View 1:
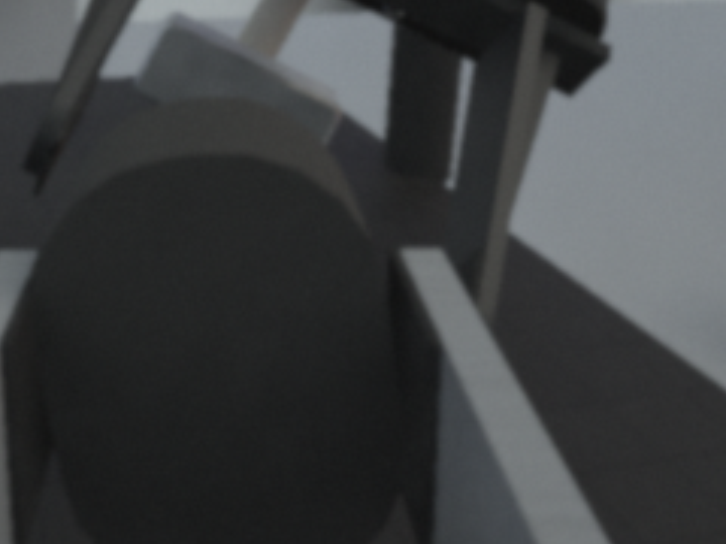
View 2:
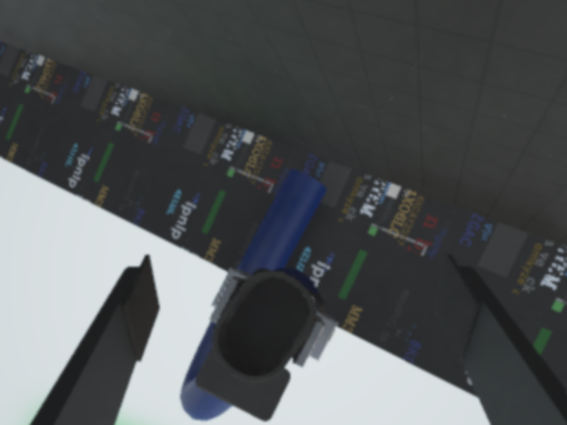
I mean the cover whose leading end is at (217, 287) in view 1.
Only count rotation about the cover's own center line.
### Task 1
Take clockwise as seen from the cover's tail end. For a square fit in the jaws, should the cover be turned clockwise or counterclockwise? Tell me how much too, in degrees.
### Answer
8.0° clockwise
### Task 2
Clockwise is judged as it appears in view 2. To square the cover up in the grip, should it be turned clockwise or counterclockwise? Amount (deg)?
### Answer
8.0° counterclockwise
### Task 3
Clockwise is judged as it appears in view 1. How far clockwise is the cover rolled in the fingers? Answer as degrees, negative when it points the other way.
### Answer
-8.0
